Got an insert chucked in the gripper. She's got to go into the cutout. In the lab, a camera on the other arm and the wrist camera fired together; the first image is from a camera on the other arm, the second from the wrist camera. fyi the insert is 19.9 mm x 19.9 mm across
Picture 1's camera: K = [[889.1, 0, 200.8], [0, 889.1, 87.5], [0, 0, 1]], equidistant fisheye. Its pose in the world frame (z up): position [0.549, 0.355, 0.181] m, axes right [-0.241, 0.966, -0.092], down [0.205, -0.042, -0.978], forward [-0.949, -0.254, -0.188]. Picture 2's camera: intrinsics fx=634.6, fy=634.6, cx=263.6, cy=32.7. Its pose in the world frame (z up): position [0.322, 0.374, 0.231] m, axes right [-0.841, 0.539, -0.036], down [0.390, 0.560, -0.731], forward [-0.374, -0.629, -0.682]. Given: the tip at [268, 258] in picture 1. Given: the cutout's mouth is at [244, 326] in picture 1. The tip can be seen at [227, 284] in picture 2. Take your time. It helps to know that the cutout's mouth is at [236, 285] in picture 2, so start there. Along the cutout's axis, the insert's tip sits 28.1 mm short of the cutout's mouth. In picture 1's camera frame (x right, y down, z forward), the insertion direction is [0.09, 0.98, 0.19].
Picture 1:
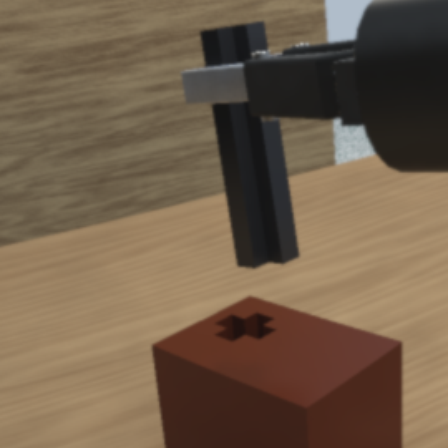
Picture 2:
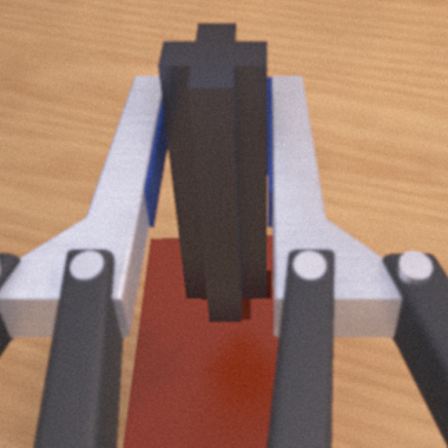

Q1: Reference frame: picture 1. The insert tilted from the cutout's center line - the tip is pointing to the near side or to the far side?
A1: near side

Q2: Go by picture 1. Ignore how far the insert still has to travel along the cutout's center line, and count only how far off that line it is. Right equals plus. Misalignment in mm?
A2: 9 mm

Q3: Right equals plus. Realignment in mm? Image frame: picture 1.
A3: -9 mm

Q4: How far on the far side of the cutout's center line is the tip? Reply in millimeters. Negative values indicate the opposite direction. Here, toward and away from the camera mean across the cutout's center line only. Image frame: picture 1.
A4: -9

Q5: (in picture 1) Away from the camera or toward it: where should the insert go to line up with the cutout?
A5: Away from it

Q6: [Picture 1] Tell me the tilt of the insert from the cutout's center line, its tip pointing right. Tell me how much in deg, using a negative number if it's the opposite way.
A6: 4.1

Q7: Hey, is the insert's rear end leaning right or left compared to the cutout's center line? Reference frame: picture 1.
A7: left
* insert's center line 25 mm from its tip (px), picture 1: [256, 181]
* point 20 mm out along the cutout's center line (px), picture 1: [240, 272]
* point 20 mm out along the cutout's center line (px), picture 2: [232, 251]
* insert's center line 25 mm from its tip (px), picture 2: [223, 220]
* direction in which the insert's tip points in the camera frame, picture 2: [0.00, 0.82, 0.58]
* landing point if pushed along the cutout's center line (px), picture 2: [234, 330]
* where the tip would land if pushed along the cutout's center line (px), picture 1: [273, 337]
